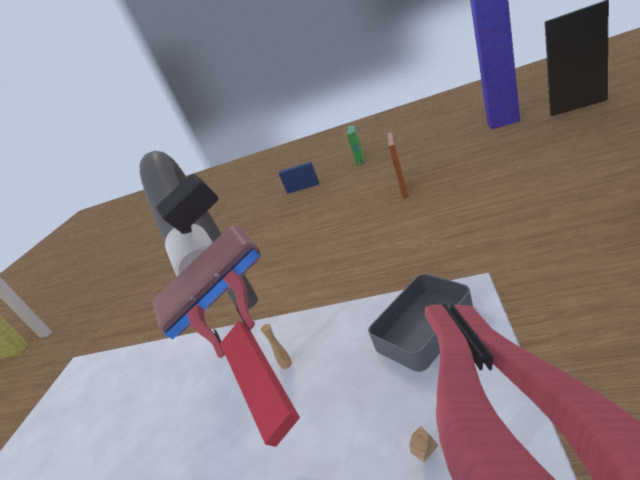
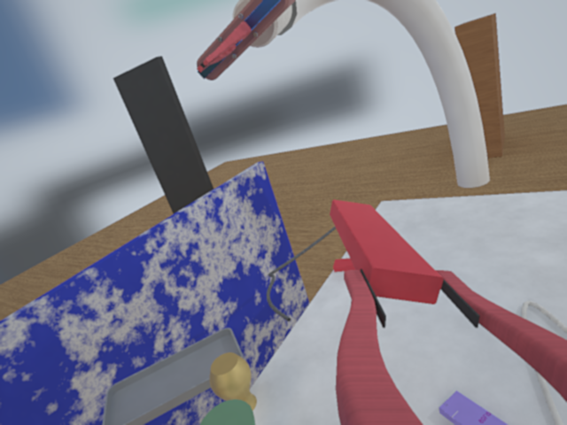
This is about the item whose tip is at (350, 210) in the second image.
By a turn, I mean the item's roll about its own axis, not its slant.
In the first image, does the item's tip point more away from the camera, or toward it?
Toward
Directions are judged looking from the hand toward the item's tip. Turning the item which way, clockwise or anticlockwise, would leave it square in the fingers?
Anticlockwise
